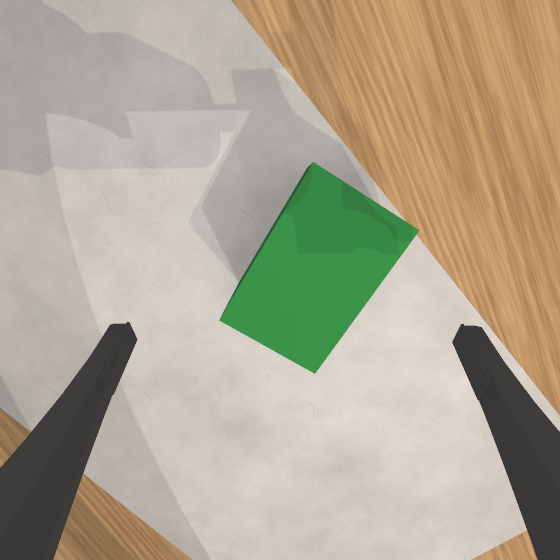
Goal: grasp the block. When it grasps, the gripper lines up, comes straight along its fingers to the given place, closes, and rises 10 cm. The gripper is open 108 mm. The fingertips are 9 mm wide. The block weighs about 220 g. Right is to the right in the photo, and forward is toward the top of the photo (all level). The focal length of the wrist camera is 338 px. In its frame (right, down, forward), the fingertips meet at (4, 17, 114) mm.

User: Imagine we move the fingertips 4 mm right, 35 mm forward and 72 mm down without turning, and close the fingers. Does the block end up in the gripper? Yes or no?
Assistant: Yes

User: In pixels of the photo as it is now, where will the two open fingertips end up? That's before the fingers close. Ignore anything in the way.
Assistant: (196, 208) and (408, 207)
